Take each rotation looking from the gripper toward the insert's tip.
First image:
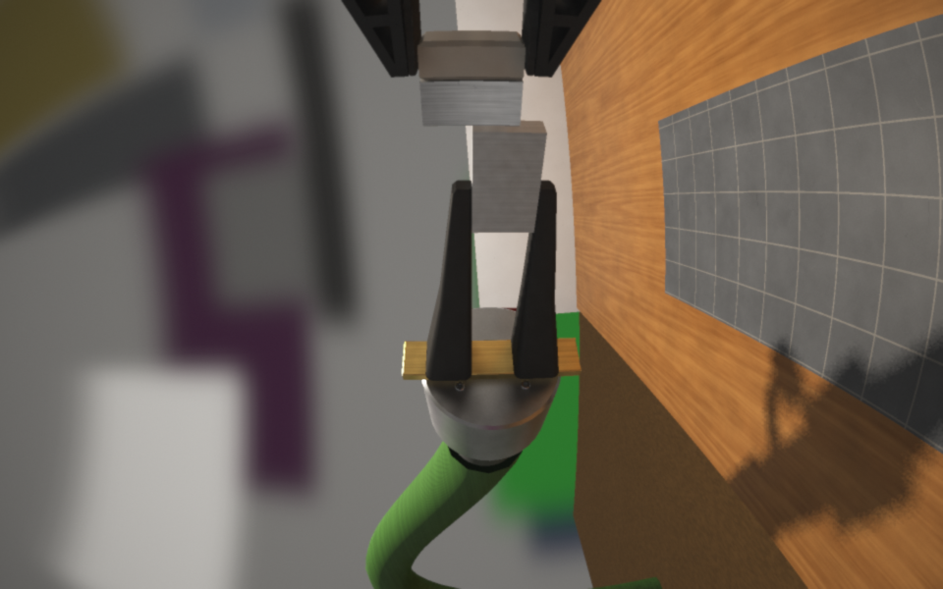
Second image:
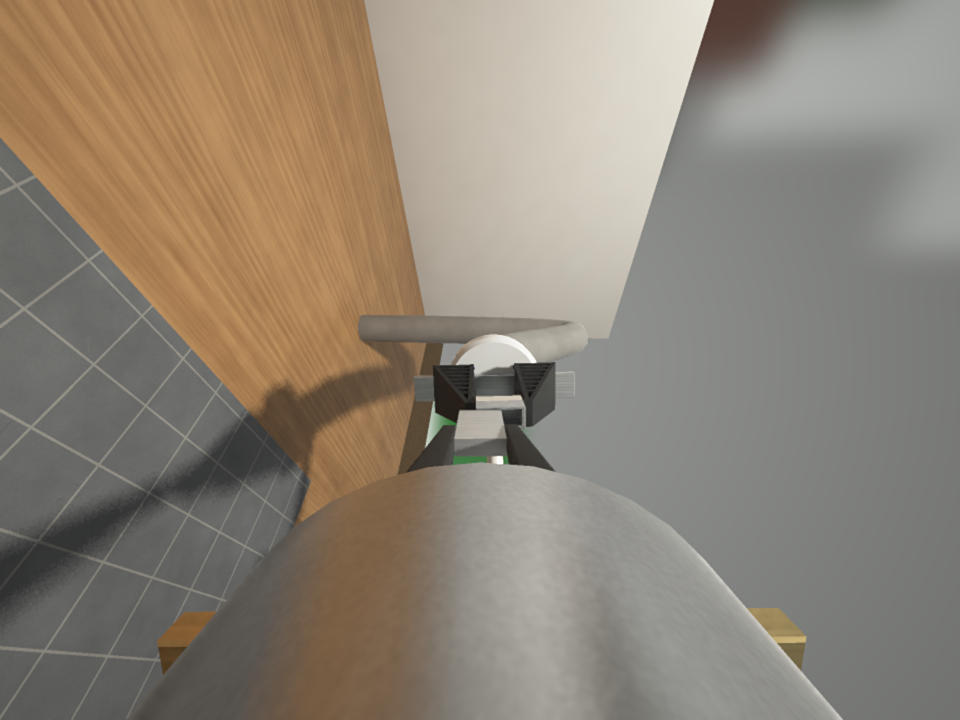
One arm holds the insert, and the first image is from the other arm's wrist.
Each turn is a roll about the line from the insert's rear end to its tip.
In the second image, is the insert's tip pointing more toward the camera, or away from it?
away
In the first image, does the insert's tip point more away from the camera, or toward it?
toward
